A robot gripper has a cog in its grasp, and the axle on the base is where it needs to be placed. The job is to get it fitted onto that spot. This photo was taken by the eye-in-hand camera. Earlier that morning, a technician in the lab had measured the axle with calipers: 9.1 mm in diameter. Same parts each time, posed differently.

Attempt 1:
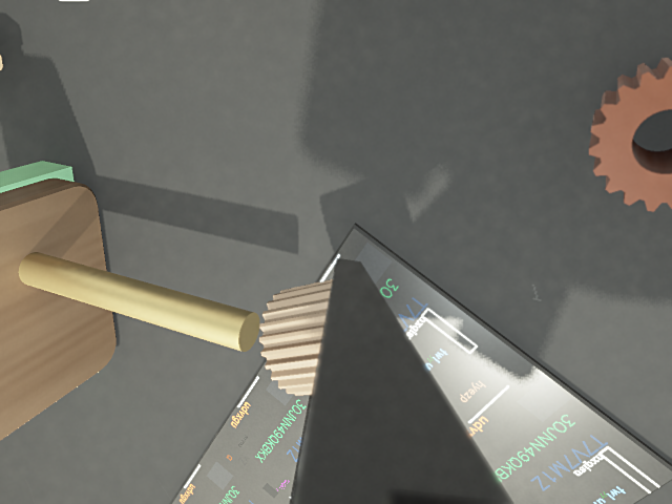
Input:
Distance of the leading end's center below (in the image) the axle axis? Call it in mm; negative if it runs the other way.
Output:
-0.8
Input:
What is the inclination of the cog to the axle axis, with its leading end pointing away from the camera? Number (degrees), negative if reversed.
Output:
18
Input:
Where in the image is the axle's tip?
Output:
(249,332)
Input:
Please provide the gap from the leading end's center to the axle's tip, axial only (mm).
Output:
10.7 mm

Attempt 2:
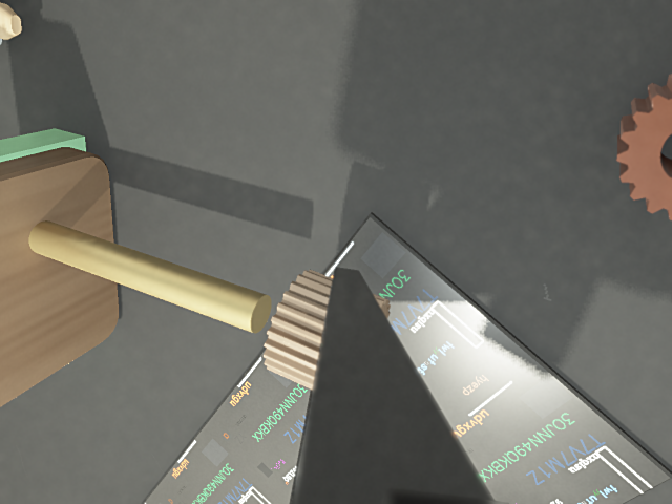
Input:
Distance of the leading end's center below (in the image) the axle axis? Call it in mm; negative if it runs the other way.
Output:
-1.0
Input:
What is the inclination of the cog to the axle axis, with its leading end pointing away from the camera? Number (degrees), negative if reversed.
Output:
-3
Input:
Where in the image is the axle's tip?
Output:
(261,314)
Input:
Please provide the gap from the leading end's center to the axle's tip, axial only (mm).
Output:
8.7 mm

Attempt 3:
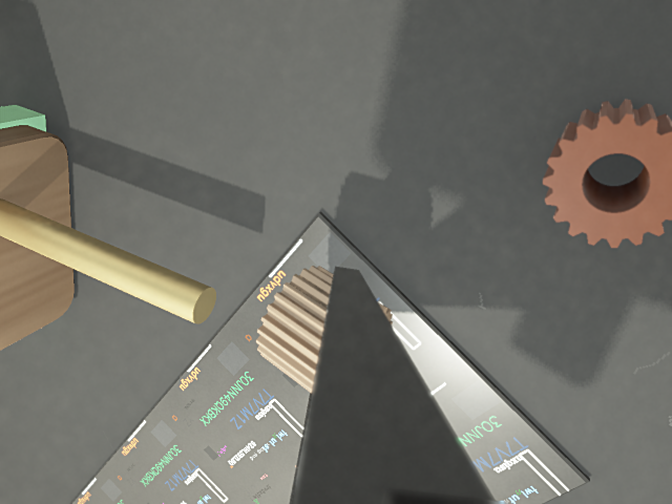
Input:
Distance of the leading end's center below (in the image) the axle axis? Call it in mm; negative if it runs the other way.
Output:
-6.5
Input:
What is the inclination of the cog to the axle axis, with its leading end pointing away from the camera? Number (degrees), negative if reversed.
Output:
8
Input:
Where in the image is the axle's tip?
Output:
(204,305)
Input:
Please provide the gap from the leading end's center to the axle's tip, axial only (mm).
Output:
21.4 mm

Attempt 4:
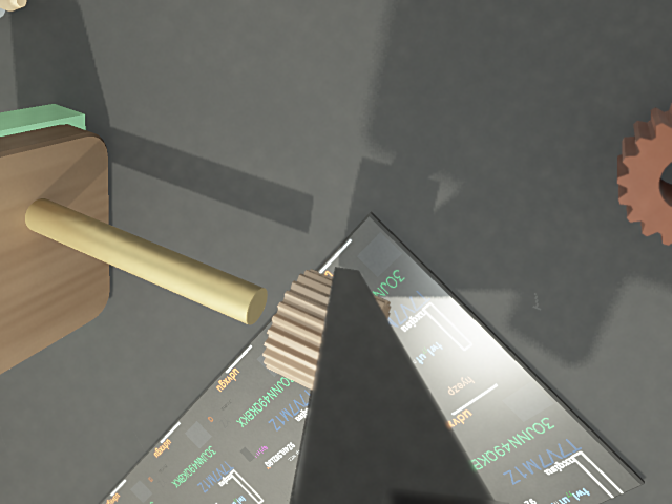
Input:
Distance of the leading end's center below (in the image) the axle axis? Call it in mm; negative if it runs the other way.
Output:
-0.5
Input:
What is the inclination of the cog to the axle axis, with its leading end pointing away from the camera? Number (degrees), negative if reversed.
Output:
-1
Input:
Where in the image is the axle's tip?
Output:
(257,306)
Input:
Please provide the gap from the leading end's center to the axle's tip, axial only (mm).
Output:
10.6 mm

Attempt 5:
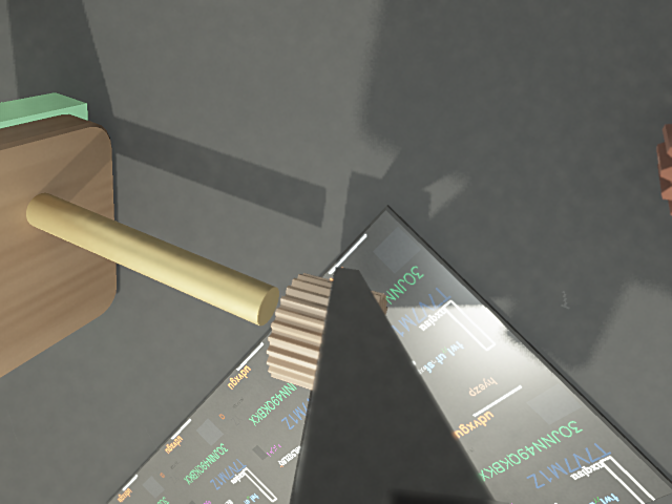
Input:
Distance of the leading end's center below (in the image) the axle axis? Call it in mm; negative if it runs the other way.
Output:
1.8
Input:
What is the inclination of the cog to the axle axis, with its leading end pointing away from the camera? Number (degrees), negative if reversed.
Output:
0
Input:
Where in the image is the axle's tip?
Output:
(268,306)
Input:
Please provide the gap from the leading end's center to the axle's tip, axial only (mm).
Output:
6.1 mm

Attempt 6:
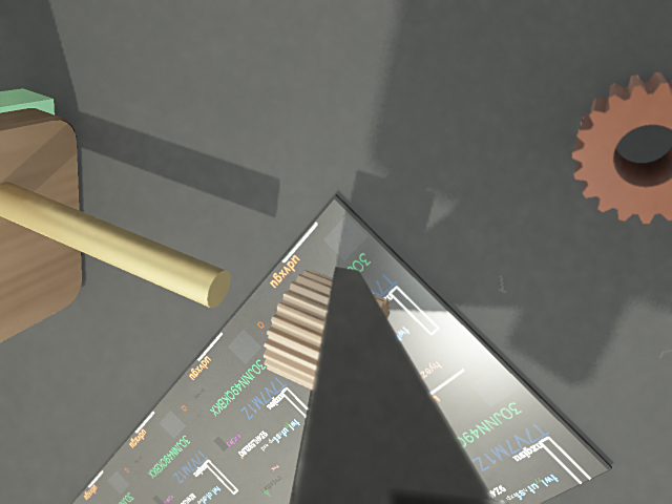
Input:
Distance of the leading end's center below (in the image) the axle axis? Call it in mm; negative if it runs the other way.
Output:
0.0
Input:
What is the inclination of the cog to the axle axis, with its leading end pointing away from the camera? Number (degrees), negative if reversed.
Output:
0
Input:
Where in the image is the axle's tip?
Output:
(219,289)
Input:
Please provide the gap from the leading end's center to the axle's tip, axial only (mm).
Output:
18.9 mm
